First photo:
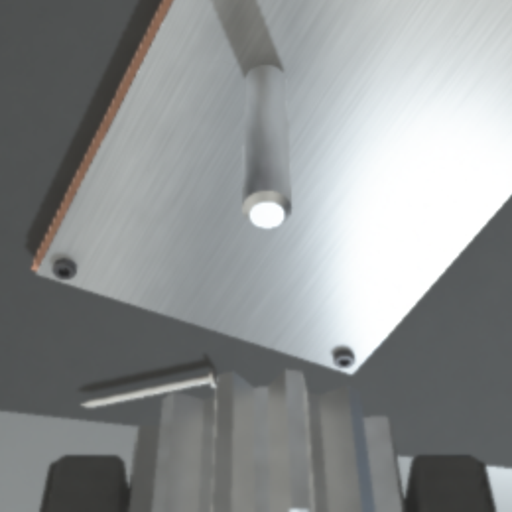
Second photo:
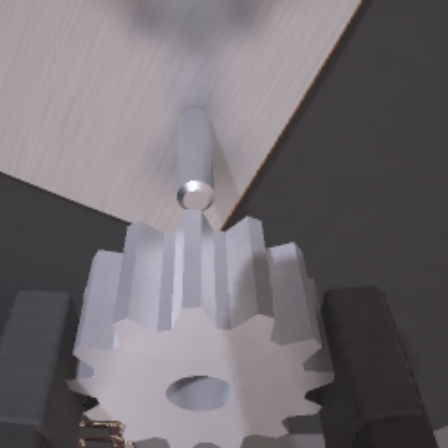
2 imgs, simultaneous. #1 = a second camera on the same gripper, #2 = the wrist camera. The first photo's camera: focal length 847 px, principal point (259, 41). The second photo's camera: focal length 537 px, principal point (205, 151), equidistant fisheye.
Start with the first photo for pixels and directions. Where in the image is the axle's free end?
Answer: (267, 215)

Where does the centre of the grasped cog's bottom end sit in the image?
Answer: (265, 454)

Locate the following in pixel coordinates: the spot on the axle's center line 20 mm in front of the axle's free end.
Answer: (268, 315)

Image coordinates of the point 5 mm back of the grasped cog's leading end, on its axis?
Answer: (265, 491)

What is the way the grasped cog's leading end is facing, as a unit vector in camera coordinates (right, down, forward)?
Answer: [-0.01, -0.52, 0.85]

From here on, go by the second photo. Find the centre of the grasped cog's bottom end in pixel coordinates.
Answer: (199, 299)

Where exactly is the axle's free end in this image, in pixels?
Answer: (195, 200)

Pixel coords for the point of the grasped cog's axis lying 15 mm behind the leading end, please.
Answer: (200, 381)

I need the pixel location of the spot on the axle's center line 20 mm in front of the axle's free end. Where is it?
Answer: (196, 263)

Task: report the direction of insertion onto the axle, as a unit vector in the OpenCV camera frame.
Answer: [-0.02, -0.50, 0.87]

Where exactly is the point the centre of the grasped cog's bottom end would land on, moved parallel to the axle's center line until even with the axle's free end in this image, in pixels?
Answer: (197, 171)

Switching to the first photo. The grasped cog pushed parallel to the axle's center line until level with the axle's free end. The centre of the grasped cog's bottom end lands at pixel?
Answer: (263, 247)

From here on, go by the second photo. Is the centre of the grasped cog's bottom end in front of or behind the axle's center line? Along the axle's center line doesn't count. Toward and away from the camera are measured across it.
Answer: In front

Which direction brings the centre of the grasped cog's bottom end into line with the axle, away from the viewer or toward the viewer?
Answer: Away

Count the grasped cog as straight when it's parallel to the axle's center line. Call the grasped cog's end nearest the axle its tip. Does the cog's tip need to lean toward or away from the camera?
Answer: It needs to lean away from the camera.

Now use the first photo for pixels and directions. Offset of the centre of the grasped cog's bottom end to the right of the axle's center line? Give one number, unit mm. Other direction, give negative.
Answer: -0.6

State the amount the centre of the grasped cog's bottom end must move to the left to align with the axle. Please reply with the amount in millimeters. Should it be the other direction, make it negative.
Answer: -0.6
